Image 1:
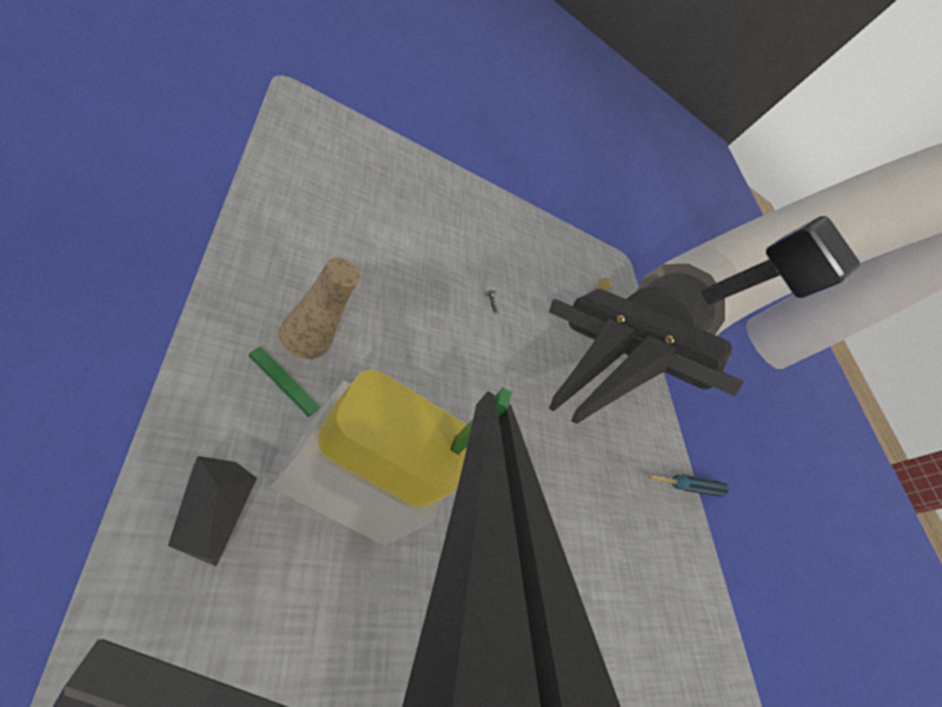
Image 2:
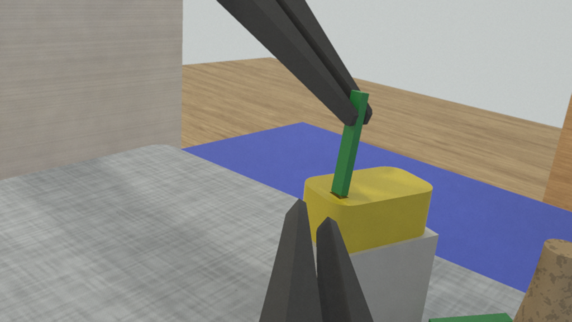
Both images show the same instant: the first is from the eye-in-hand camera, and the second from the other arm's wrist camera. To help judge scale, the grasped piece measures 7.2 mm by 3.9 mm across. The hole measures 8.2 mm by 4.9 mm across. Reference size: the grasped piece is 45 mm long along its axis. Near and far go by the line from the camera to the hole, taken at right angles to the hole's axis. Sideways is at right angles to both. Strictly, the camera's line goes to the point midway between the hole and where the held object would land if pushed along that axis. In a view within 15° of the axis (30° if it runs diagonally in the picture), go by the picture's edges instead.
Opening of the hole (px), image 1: (457, 444)
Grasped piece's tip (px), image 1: (458, 444)
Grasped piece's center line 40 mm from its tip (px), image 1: (498, 403)
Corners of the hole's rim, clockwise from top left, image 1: (455, 434), (464, 439), (459, 455), (449, 450)
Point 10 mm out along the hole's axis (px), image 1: (469, 436)
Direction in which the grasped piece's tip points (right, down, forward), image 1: [-0.39, 0.51, 0.77]
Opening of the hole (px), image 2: (338, 194)
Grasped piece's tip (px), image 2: (339, 193)
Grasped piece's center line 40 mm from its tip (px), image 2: (357, 104)
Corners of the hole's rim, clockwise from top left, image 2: (329, 192), (338, 190), (348, 197), (339, 199)
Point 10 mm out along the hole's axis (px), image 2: (341, 173)
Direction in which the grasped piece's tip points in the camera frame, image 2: [-0.18, 0.96, 0.22]
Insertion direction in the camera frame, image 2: [-0.08, 0.93, 0.35]
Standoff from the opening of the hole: 1 mm
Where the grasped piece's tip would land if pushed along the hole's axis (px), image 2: (338, 194)
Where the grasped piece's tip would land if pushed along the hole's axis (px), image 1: (457, 444)
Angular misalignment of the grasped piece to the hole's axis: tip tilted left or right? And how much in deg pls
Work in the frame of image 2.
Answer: Left, 4°
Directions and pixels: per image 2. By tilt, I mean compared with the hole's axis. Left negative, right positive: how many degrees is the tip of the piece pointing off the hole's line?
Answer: -4°
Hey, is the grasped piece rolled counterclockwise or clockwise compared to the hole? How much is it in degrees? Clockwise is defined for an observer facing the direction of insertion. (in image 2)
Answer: Counterclockwise, 1°
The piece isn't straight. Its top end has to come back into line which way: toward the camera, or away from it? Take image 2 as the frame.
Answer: toward
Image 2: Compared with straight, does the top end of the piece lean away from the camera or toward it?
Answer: away
